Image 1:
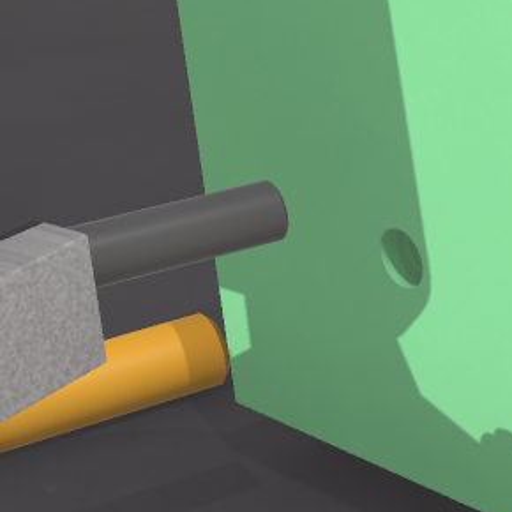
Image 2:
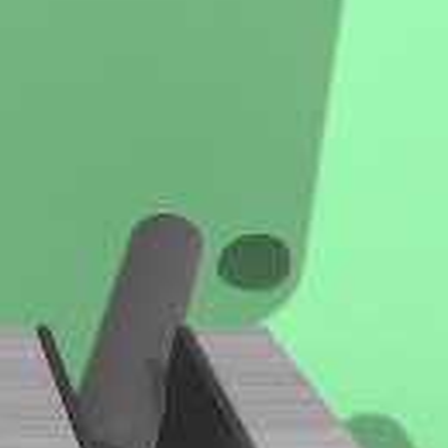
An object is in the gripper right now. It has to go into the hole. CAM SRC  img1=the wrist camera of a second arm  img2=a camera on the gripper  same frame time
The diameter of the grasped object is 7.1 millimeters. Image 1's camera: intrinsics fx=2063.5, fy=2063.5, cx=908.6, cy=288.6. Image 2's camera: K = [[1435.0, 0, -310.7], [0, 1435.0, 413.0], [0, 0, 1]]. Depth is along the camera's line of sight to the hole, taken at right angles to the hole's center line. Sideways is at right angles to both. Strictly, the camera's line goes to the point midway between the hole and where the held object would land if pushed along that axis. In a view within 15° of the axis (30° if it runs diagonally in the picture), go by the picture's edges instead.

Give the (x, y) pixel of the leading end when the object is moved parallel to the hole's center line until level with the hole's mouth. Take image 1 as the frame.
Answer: (336, 188)
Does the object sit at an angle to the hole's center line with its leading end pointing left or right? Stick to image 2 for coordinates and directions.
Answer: Right
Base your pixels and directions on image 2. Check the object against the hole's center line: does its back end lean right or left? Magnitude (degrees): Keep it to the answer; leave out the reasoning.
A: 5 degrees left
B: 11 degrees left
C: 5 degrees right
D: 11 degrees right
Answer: B
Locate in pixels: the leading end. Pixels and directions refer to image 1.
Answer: (275, 209)
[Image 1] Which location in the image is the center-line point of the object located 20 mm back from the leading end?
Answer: (100, 253)
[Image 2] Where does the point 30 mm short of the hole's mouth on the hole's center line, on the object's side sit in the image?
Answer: (302, 430)
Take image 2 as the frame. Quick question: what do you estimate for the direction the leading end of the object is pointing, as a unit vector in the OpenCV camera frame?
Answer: [0.38, -0.53, 0.76]
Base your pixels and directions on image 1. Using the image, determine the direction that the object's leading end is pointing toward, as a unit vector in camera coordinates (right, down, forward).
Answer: [0.76, -0.26, 0.60]
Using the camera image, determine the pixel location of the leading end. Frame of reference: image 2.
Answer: (165, 244)
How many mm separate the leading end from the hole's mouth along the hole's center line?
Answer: 8.5 mm
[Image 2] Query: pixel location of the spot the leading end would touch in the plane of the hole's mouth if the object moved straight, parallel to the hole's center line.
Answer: (158, 205)
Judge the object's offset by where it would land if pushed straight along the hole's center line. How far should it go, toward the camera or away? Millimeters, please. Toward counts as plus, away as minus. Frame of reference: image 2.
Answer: -9.5 mm
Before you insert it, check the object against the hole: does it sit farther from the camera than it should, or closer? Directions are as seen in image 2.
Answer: Closer
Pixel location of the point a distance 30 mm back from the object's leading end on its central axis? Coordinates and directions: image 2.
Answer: (118, 405)
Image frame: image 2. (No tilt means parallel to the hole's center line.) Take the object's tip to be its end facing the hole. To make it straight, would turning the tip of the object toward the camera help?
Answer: Yes
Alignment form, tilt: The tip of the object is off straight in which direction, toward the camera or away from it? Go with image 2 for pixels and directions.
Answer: The tip is off straight by 5° away from the camera.
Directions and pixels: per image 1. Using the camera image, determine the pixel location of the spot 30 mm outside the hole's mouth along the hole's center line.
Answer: (175, 348)
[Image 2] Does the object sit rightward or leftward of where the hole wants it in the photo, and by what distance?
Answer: Leftward, 7.6 mm
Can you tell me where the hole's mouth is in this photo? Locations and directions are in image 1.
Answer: (401, 258)
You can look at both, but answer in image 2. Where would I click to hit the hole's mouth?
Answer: (253, 265)
